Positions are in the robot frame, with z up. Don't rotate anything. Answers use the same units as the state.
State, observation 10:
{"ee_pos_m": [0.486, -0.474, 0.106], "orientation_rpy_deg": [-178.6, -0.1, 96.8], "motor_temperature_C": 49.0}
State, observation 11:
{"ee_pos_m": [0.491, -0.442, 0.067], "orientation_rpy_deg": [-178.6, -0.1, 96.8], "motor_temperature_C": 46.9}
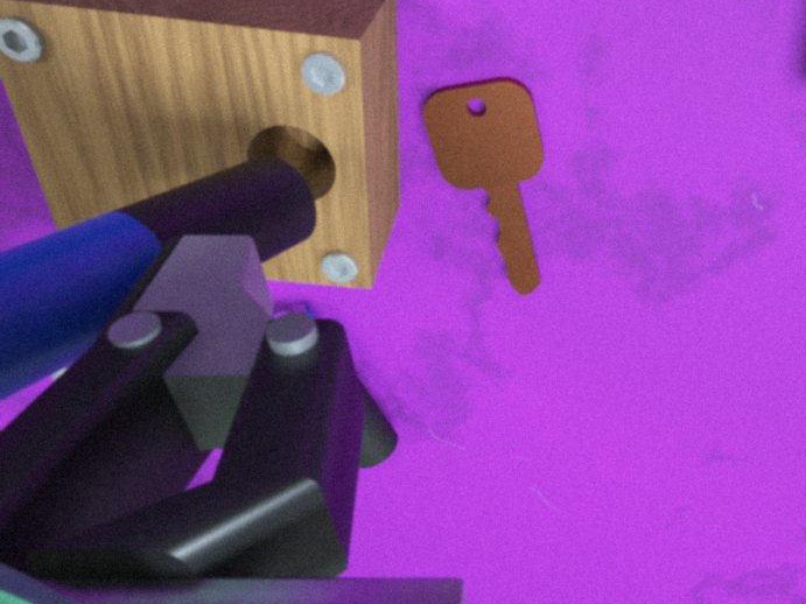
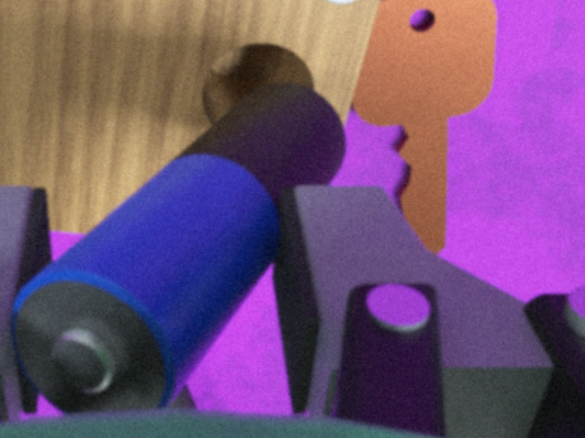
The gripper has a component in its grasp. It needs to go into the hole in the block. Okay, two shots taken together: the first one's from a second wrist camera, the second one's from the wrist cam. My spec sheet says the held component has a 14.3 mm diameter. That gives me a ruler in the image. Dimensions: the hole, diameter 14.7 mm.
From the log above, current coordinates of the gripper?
[0.491, -0.442, 0.067]

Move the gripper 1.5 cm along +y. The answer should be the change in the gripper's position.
[0.000, 0.015, 0.000]
